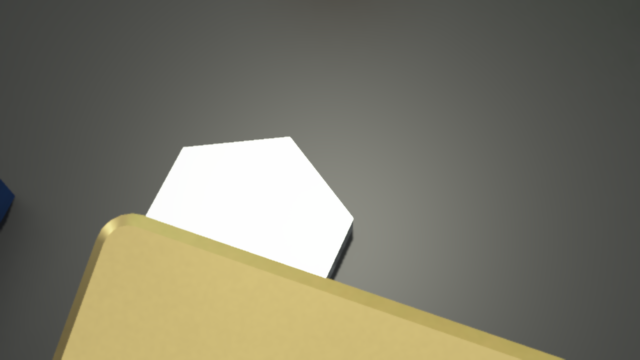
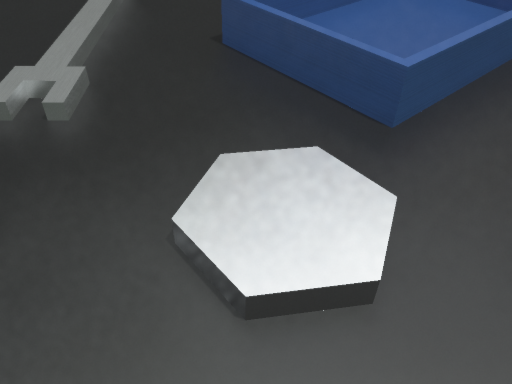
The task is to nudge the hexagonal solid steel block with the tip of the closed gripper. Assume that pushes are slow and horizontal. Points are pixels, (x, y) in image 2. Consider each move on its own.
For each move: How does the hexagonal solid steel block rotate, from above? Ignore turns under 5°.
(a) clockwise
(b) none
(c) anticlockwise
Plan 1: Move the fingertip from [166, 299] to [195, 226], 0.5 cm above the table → a
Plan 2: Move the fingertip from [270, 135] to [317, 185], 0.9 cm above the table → a
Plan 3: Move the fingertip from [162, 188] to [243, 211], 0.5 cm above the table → b
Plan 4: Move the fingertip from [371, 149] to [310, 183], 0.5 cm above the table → c
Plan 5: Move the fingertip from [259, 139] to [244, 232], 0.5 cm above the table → c
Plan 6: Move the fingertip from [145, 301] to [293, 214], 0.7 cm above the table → b
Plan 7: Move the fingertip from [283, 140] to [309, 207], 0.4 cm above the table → a
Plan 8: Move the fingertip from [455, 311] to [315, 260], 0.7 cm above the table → a
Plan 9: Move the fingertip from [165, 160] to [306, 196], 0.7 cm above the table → a
